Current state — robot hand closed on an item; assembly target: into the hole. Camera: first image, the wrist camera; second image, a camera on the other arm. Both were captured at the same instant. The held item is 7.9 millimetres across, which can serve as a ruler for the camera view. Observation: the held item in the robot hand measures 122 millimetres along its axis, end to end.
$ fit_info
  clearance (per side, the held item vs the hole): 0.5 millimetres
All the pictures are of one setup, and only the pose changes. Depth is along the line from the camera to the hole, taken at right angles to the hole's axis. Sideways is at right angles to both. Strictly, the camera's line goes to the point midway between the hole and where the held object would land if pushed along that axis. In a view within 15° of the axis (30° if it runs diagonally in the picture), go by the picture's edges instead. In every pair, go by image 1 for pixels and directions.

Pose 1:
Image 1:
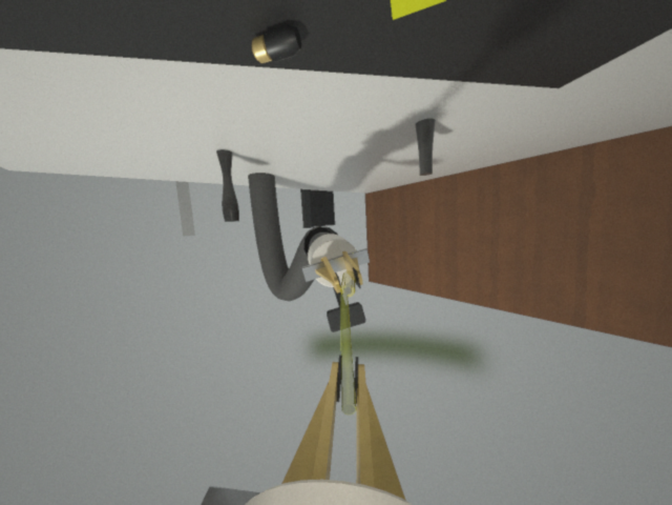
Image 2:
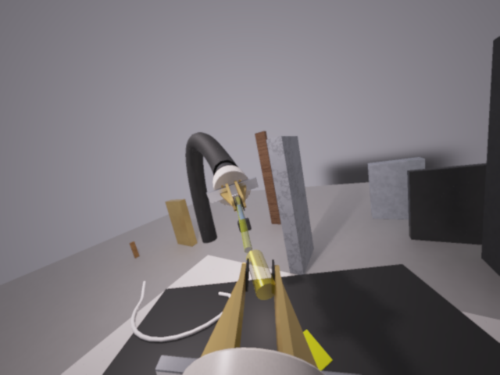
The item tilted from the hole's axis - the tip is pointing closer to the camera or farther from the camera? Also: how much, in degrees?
Farther, 1°

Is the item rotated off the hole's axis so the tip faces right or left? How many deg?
Left, 4°

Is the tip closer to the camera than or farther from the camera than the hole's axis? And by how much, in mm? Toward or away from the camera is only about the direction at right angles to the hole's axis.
Farther, 3.3 mm

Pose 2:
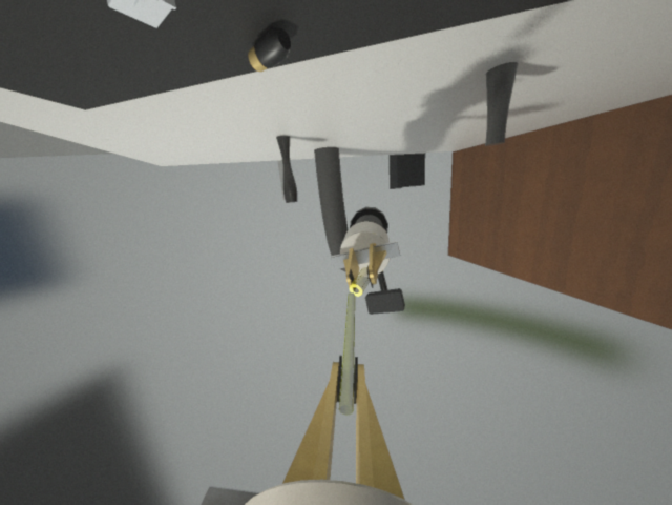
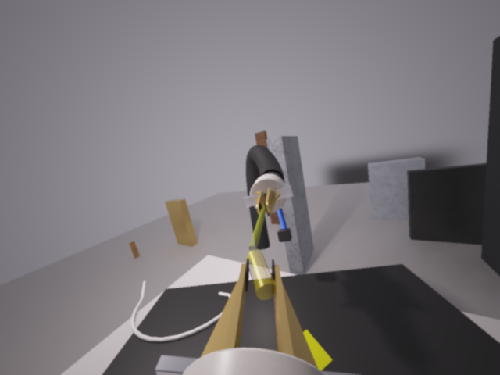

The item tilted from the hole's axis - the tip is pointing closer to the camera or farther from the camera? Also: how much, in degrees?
Farther, 20°

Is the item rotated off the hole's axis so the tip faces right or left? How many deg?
Left, 15°

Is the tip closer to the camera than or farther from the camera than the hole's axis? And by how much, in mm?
Closer, 3.4 mm

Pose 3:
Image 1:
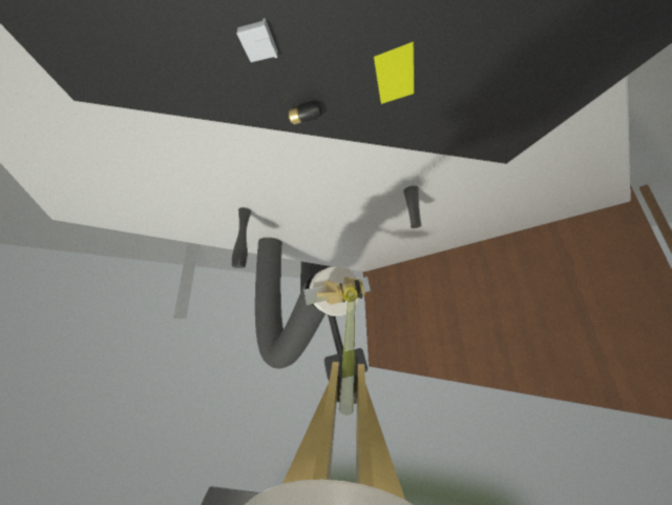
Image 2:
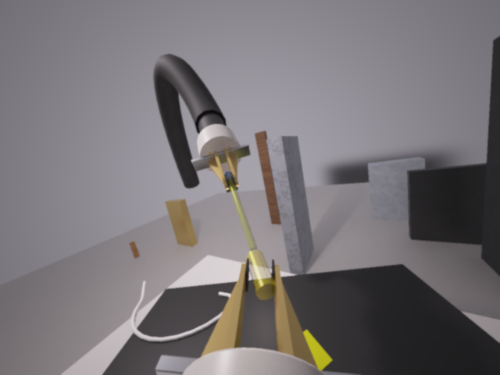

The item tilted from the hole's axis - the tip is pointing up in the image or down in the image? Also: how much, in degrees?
Up, 24°

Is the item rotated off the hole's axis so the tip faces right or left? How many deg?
Right, 1°

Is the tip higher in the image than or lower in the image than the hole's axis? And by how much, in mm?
0.0 mm

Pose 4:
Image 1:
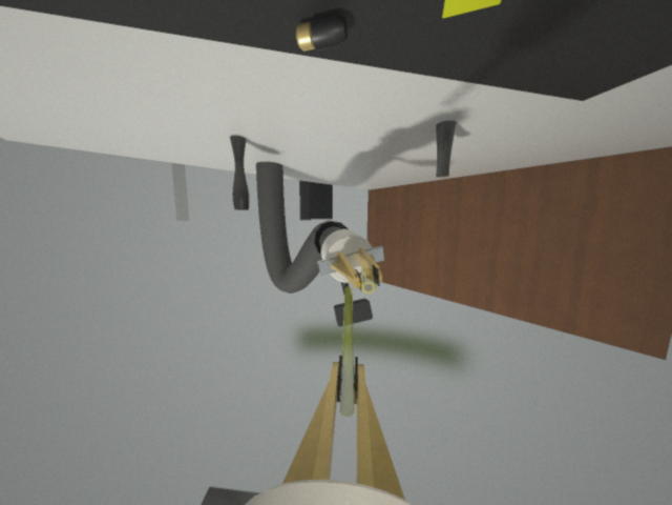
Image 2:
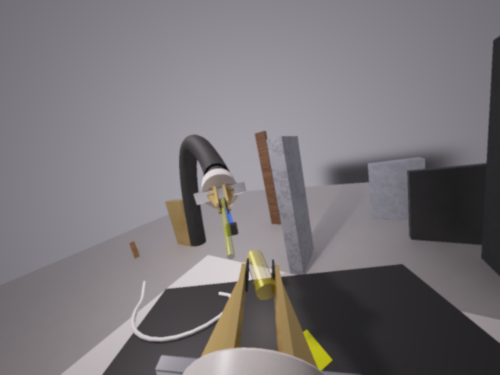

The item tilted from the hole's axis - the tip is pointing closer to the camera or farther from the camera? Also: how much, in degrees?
Closer, 3°

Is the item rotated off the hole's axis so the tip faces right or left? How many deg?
Left, 1°

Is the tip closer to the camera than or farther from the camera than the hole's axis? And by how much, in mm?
Closer, 4.0 mm
